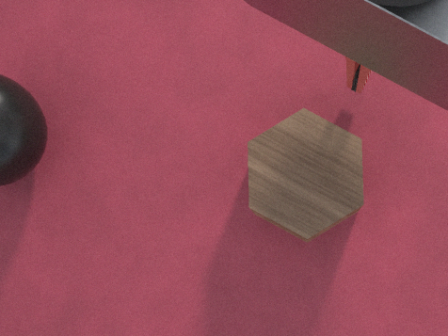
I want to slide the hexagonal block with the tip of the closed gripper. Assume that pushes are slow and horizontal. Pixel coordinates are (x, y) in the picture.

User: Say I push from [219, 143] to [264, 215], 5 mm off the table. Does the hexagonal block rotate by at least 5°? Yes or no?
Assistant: Yes
